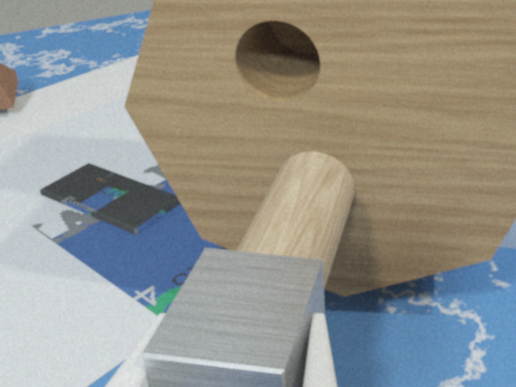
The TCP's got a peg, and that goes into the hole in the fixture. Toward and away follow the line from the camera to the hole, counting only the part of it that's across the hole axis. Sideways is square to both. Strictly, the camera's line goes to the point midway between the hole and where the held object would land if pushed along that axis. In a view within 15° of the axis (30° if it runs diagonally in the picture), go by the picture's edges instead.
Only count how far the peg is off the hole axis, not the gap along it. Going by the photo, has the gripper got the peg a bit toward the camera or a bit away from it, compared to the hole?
A bit away from the camera, 23.1 mm.

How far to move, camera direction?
23.1 mm toward the camera.

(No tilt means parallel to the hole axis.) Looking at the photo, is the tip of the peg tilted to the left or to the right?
To the right.

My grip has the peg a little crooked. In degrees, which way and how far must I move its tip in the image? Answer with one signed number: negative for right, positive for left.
2°
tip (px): (315, 186)
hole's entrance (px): (277, 61)
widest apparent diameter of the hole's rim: 88 px
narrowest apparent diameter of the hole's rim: 77 px
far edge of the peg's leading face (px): (300, 214)
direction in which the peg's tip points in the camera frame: [0.15, -0.38, 0.91]
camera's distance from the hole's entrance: 18.9 cm
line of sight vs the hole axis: 27°
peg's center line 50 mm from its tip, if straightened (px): (267, 317)
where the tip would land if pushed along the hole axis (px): (324, 163)
